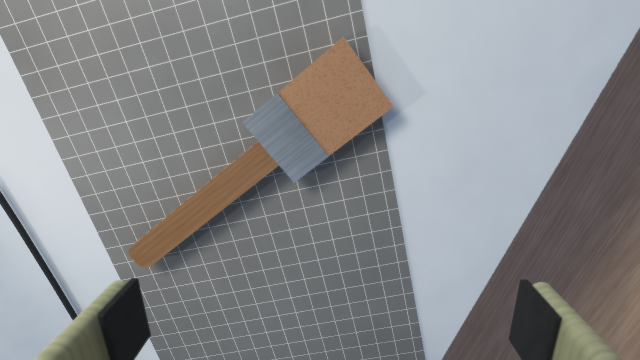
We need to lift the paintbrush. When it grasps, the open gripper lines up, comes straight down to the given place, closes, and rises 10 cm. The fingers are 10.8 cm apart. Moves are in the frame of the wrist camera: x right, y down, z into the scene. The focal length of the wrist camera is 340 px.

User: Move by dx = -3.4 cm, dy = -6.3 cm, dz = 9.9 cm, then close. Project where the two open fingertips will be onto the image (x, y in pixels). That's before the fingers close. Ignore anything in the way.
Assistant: [174, 138] and [357, 135]

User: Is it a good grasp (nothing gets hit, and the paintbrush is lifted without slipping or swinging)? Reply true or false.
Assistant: false
